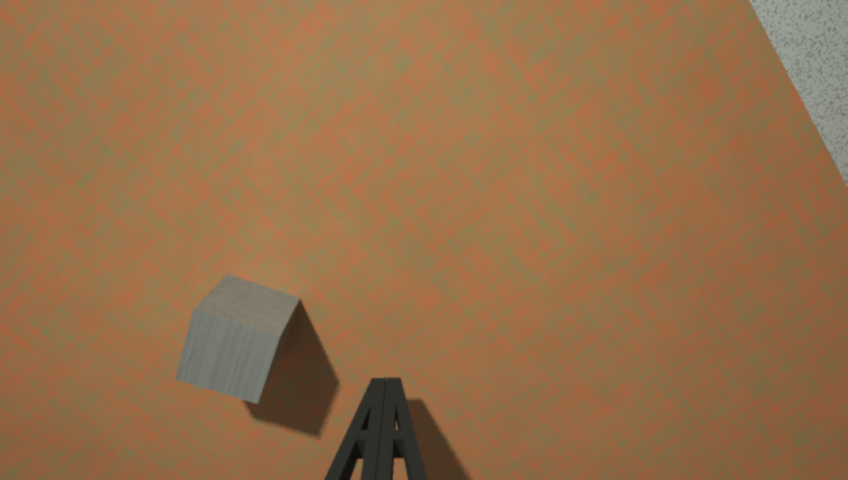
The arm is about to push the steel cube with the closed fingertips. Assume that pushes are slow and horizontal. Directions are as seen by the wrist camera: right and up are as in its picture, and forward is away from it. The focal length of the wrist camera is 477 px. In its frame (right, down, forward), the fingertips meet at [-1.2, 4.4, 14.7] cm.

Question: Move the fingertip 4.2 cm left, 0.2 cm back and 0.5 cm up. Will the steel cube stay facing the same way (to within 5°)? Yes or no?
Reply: No

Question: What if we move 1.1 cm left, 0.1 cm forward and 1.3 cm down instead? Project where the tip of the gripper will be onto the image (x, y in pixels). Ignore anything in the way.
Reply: [351, 424]

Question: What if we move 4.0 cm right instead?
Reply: [515, 383]
